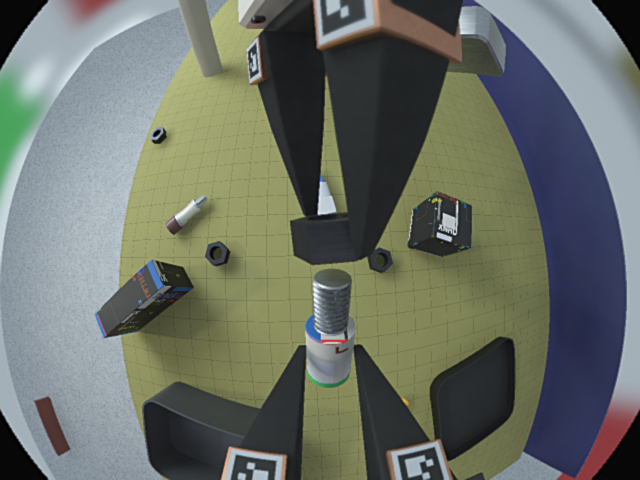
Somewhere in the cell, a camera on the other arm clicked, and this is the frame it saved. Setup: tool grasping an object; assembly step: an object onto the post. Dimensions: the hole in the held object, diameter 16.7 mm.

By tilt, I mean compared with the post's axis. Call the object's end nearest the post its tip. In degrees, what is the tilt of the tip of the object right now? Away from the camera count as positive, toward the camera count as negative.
-9.0°
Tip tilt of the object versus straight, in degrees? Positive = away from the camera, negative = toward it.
-9.0°
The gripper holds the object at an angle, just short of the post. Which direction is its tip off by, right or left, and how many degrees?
Right, 5.7 degrees
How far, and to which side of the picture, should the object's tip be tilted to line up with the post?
5.7° to the left
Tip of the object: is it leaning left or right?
Right.
